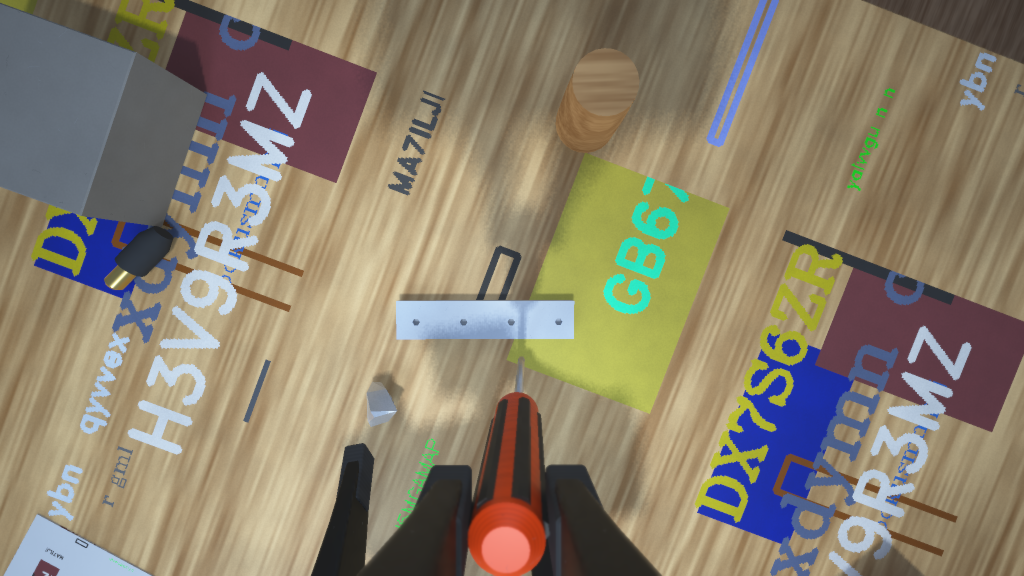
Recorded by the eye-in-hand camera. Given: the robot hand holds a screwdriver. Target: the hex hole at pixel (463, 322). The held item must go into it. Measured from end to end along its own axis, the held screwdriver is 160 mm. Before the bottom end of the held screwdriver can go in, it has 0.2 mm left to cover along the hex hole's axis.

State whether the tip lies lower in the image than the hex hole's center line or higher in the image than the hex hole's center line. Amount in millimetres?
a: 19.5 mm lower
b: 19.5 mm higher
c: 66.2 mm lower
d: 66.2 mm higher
a
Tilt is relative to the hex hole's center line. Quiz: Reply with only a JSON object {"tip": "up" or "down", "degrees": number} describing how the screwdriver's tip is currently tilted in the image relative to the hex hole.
{"tip": "up", "degrees": 2}
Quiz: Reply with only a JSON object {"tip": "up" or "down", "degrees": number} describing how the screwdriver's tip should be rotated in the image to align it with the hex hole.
{"tip": "down", "degrees": 2}
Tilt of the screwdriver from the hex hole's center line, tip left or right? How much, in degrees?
3° right
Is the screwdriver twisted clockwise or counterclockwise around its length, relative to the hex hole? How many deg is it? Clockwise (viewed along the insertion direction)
Unclear from this view: somewhere between 14° clockwise and 20° counterclockwise. A closer look or another angle would help.
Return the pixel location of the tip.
(521, 359)
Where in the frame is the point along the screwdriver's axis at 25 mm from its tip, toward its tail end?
(520, 370)
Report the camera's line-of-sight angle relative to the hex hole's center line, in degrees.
8
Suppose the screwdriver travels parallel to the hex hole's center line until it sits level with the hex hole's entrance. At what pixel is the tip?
(521, 359)
